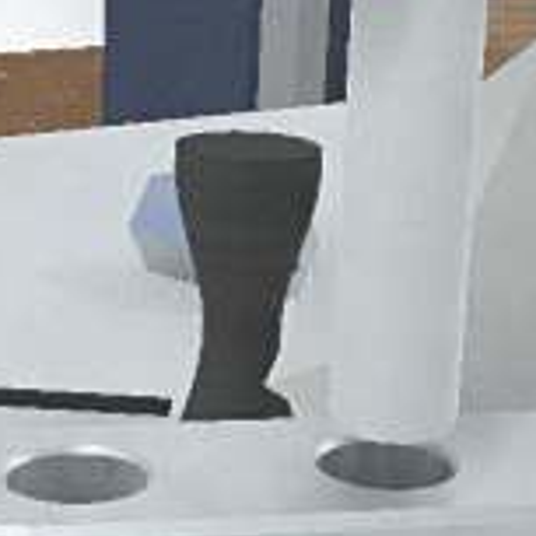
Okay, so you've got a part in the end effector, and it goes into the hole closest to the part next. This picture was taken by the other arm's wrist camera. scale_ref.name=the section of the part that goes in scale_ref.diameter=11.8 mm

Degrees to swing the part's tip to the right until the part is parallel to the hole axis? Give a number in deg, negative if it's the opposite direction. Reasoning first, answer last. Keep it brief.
Tip at (392, 422)
30 mm back along its center line: (412, 103)
If it were straight, that would be at (412, 103)
The difference has a component of 0.4 px to the right
At about 11.3 px/mm, that's 0.4 / 11.3 = 0.0 mm
Its tail end leans asin(0.0 / 30) = 0° that way
So: 0
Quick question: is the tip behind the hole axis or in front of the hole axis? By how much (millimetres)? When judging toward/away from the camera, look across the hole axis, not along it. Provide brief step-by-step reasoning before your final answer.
Tip at (392, 422), hole at (385, 460)
Gap along the axis ≈ 3.8 mm
Pushed straight in, it lands at (390, 461)
Its miss has a component of 0.4 px toward the viewer
Scale that way ≈ 4.0 px/mm
Offset = 0.4 / 4.0 = 0.1 mm
So: in front, 0.1 mm
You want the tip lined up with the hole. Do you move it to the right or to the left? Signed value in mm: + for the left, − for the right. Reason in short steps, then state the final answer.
Tip at (392, 422), hole at (385, 460)
Gap along the axis ≈ 3.8 mm
Pushed straight in, it lands at (390, 461)
Its miss has a component of 4.3 px to the right
Scale that way ≈ 10.76 px/mm
Offset = 4.3 / 10.76 = 0.4 mm
So: 0.4
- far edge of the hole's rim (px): (387, 436)
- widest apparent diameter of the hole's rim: 136 px
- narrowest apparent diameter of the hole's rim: 50 px
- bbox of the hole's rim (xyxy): [318, 436, 453, 487]
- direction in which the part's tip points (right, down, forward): [-0.05, 0.97, 0.23]
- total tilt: 0°
